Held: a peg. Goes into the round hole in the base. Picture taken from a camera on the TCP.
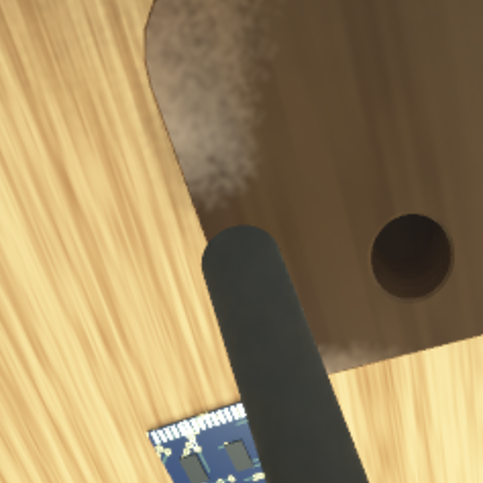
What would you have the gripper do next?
Swing the peg's rear end 17 degrees to the left and 22 degrees toward the top of the picture, pivoting on its tip. Move the peg 30 mm to the right and 3 mm toward the bottom of the picture. Then guide it straight in.
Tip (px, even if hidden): [239, 256]
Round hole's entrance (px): [411, 258]
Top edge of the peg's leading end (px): [238, 228]
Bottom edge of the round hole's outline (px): [408, 300]
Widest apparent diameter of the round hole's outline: 86 px
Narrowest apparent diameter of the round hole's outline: 79 px
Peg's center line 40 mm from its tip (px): [299, 432]
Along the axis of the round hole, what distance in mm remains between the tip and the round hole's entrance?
Hard to tell when looking along the axis: roughly 1 to 17 mm. A look from the side would settle it.
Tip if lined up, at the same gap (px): [414, 273]
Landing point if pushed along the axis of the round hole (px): [245, 242]
